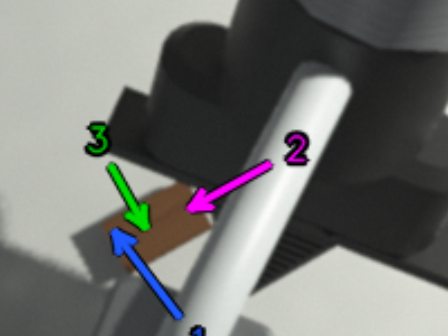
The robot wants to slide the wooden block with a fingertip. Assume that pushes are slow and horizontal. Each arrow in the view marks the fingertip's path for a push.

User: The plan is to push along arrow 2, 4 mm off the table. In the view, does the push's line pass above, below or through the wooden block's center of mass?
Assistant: Through it

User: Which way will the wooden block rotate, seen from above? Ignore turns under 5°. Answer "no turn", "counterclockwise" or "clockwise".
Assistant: no turn
